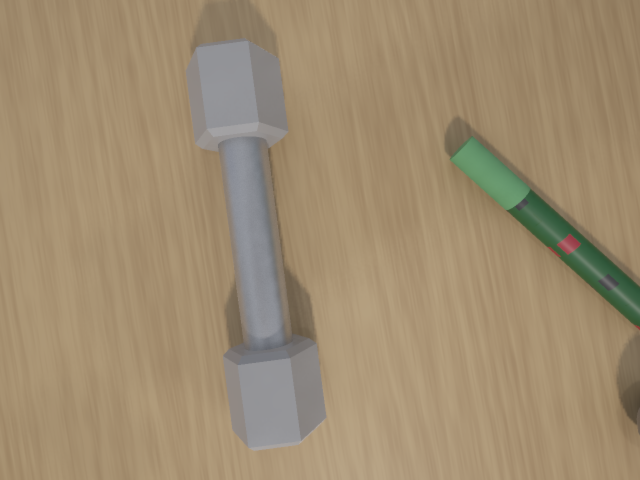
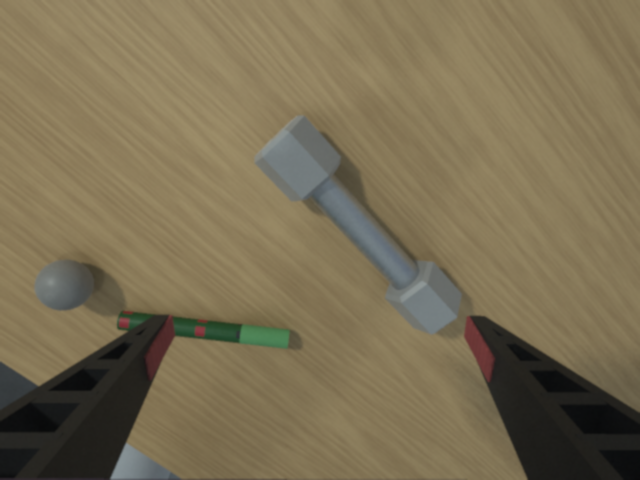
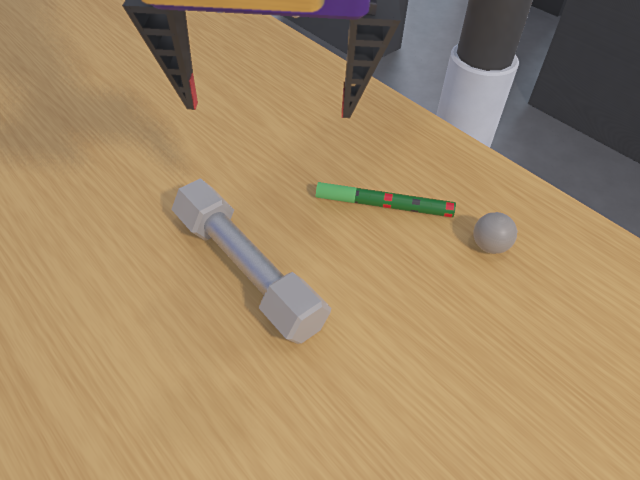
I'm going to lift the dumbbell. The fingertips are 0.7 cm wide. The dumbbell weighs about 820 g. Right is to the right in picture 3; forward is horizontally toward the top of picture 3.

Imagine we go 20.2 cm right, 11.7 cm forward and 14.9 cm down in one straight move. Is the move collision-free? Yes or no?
Yes
